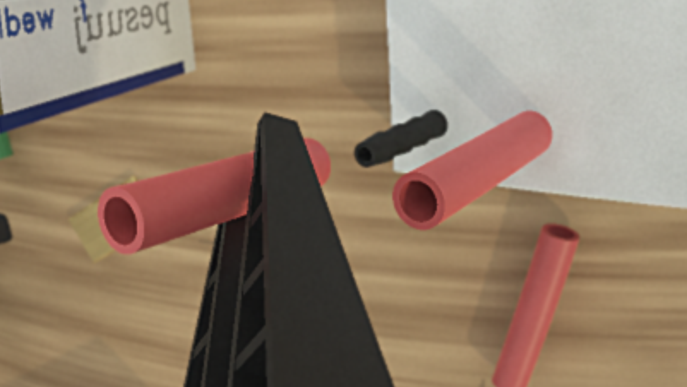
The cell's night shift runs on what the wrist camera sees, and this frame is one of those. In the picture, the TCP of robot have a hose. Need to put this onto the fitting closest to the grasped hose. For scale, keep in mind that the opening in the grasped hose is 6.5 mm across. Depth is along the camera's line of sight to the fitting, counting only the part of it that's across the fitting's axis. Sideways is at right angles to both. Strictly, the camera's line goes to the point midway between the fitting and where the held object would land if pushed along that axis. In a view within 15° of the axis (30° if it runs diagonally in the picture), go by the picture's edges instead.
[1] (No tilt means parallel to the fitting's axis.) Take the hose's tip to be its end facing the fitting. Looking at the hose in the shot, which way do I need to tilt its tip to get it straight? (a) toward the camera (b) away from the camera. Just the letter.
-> a

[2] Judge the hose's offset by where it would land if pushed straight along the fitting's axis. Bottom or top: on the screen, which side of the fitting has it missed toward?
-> top

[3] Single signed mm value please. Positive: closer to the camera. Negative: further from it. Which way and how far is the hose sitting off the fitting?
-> -2.4

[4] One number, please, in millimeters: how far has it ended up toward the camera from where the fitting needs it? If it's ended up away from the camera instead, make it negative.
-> -2.4 mm

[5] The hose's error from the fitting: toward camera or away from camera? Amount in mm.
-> Away from camera, 2.4 mm.

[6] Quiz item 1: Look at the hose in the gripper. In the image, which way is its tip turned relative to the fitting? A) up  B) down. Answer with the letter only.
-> B
